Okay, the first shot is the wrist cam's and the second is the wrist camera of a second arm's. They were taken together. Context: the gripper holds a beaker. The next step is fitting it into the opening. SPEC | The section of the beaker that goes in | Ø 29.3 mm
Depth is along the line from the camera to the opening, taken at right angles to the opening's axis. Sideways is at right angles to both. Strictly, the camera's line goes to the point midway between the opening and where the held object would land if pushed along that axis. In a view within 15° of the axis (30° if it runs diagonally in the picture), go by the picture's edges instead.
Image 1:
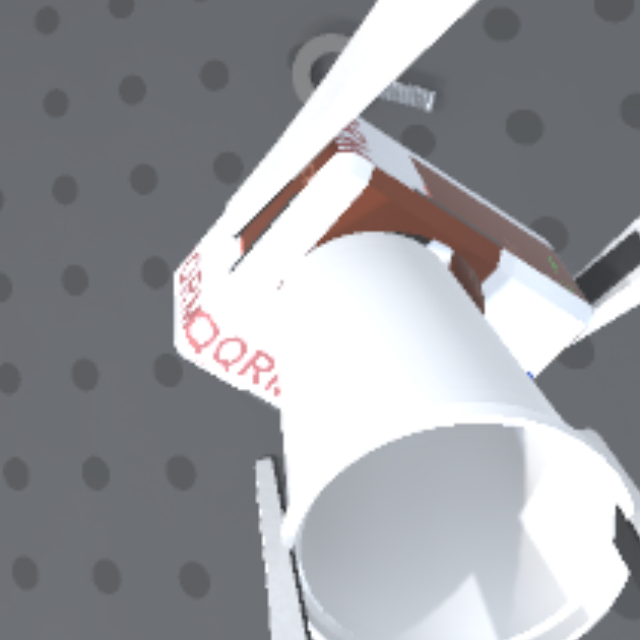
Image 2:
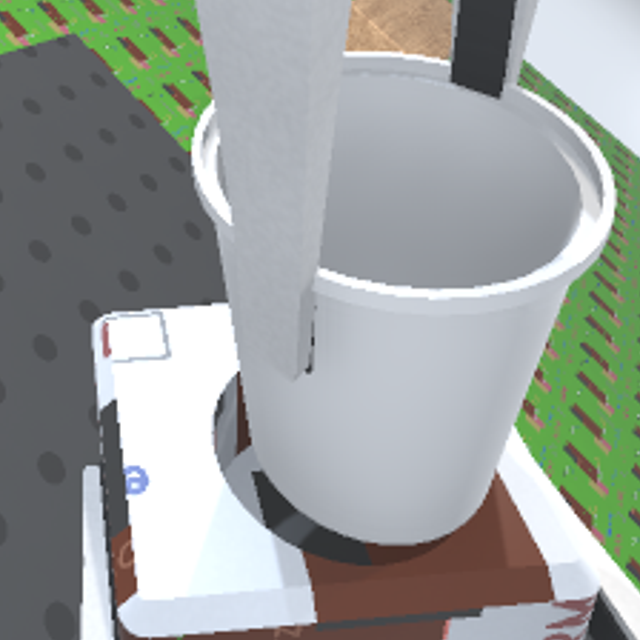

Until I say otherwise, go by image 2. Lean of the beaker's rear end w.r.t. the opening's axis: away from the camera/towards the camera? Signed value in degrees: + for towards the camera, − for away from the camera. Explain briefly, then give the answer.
If it were straight, the beaker would be seen about 40° from end-on
It's seen about 38° from end-on
Its rear end leans 40 - 38 = 2° towards the camera, so its leading end points away from the camera
So: 2
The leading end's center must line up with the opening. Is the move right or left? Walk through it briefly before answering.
Leading end at (365, 429), opening at (337, 440)
Gap along the axis ≈ 0.7 mm
Pushed straight in, it lands at (365, 433)
Its miss has a component of 26.9 px right
Scale that way ≈ 8.45 px/mm
Offset = 26.9 / 8.45 = 3.2 mm
So: Left
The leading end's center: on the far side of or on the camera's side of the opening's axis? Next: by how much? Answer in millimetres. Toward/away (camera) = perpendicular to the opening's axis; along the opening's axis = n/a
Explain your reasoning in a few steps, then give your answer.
Image 2: leading end at (365, 429), opening at (337, 440)
Image 1: leading end at (365, 310), opening at (385, 316)
Let g be the gap along the axis, d the offset away from image 2's camera, and s the offset to the right in image 2
s ≈ 3.2 mm
In image 2 it looks 2.0 mm out along the axis: 0.63 g + 0.77 d - 0.01 s = 2.0
In image 1 it looks -2.7 mm across the axis (right is positive): -0.98 d - 0.21 s = -2.7
Solving: g = 0.7 mm, d = 2.1 mm
So: Far side, 2.1 mm
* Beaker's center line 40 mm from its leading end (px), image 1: (447, 528)
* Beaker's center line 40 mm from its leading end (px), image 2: (386, 179)
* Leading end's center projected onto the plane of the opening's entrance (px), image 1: (364, 307)
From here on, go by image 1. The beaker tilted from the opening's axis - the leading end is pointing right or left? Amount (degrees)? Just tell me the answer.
Left, 2°
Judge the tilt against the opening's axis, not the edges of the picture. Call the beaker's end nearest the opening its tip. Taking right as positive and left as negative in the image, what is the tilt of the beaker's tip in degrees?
-2°
